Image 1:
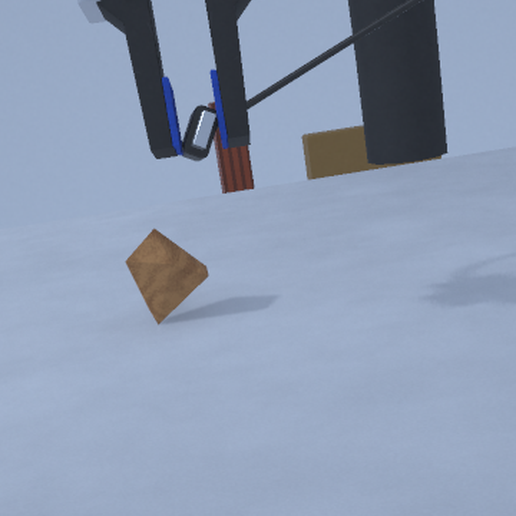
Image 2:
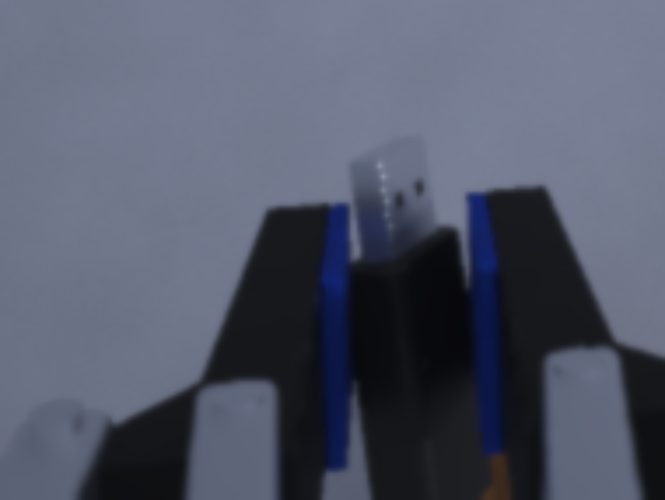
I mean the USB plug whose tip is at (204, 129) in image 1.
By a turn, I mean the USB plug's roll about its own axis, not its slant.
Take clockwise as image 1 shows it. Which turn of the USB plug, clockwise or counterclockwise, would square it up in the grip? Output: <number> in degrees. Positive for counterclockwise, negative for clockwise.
28

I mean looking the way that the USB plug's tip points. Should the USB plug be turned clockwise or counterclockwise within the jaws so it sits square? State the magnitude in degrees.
clockwise, 28 deg
